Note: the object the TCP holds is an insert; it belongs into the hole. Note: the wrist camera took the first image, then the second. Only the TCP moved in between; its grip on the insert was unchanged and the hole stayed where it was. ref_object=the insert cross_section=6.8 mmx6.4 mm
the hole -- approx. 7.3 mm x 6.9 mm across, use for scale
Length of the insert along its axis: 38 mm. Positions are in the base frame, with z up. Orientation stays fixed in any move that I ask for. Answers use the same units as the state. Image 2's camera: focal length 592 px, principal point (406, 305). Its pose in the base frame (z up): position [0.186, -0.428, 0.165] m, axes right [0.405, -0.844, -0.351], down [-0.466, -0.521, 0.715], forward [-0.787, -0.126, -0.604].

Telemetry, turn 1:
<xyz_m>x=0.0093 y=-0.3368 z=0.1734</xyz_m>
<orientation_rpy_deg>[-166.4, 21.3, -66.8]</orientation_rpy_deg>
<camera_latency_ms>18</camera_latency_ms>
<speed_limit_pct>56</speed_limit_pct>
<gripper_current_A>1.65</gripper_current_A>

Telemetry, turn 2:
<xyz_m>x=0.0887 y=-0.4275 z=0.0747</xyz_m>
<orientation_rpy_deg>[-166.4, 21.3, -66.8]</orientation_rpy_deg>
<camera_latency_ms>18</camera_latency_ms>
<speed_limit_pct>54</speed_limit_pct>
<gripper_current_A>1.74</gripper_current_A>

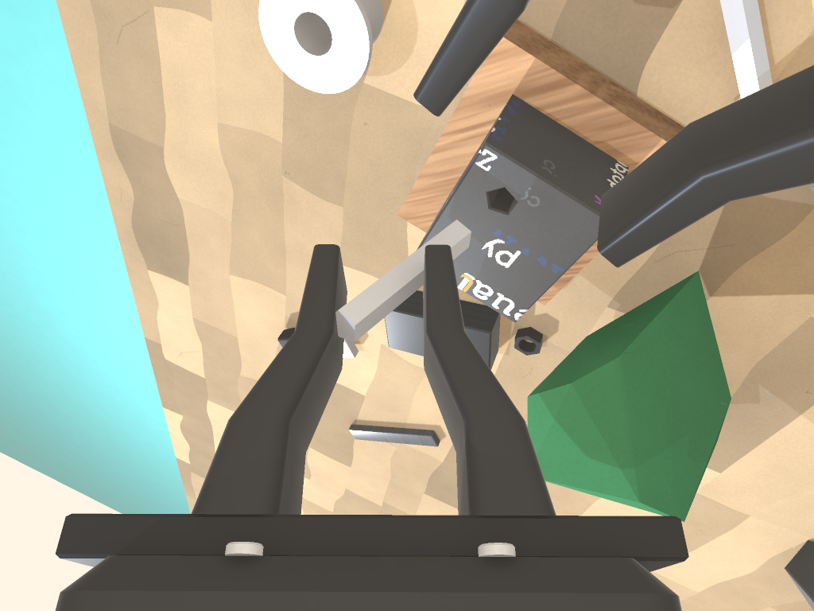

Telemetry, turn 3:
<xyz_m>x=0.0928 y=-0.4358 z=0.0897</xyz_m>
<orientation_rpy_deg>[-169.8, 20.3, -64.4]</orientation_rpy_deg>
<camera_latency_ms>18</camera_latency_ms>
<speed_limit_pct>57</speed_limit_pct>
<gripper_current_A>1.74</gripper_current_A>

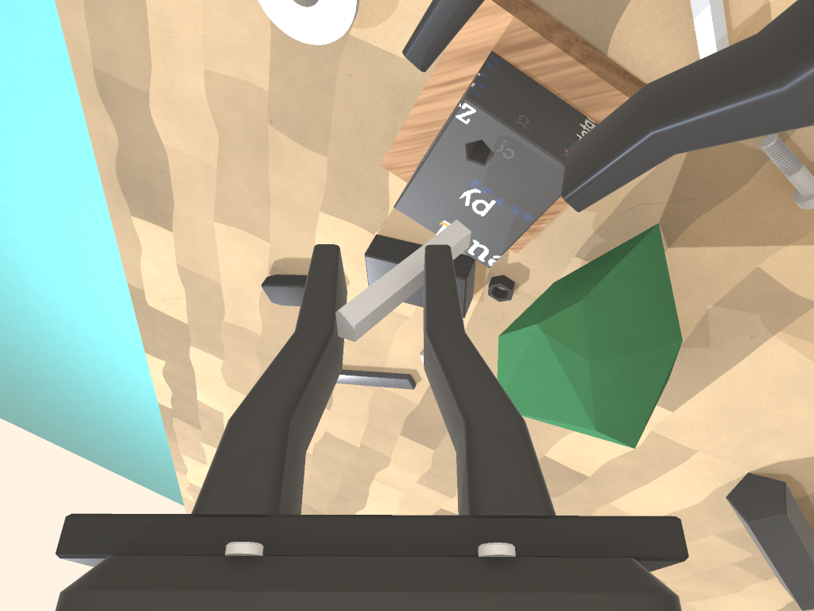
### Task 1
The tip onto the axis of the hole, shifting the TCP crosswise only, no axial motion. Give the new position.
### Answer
x=0.0879 y=-0.4323 z=0.0897
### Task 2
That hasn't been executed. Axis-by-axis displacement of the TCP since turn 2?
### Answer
x=0.0041 y=-0.0083 z=0.0150
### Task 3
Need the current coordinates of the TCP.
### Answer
x=0.0928 y=-0.4358 z=0.0897
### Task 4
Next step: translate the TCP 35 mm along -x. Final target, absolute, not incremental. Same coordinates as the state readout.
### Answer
x=0.0578 y=-0.4358 z=0.0897
